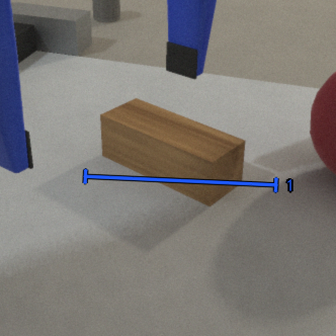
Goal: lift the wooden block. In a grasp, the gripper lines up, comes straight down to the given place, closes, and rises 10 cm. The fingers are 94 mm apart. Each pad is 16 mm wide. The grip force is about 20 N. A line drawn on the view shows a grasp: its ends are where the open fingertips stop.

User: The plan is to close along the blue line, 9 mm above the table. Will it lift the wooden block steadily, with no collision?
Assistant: No.
